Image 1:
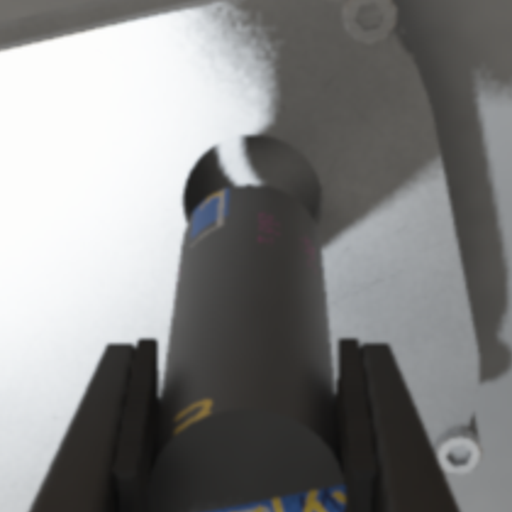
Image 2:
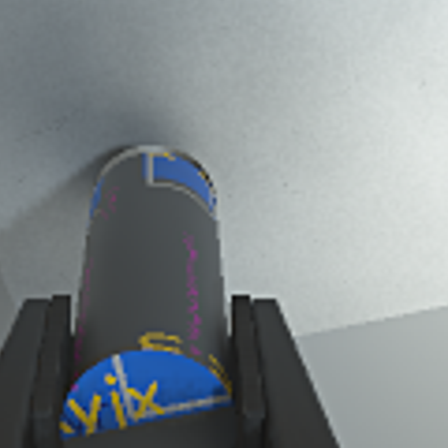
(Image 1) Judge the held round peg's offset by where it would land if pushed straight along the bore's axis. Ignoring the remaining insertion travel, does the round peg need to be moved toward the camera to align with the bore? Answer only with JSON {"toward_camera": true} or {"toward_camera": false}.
{"toward_camera": true}
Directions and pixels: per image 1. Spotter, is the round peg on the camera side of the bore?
No
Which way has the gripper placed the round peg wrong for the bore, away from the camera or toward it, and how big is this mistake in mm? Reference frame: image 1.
Away from the camera, 2.8 mm.
